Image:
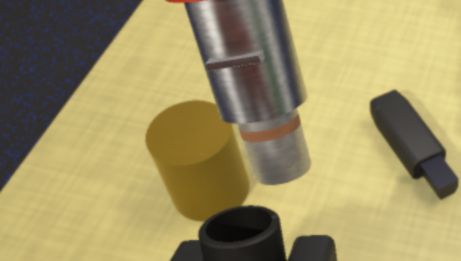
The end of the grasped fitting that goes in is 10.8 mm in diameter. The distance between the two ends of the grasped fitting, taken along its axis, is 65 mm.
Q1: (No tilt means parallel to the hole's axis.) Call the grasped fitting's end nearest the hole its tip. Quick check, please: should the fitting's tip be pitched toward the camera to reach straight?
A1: No
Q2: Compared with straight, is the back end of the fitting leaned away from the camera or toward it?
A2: Away from the camera
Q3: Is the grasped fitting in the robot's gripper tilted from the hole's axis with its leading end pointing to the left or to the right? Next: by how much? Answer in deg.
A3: Right, 6°
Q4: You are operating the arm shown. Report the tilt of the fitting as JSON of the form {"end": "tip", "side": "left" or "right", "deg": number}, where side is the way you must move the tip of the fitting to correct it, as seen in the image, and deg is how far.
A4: {"end": "tip", "side": "left", "deg": 6}
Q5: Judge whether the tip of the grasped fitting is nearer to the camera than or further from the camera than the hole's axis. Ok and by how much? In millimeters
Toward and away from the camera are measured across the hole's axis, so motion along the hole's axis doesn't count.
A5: Further, 10.9 mm
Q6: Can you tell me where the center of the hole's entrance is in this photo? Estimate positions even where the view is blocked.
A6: [239, 224]
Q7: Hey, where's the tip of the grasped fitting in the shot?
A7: [283, 171]
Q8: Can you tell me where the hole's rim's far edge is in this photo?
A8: [237, 209]
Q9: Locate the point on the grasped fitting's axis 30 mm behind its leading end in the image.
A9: [238, 15]
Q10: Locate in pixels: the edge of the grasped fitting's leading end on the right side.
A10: [310, 164]
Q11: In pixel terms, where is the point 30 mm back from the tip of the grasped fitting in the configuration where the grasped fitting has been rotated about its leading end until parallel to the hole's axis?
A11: [258, 13]
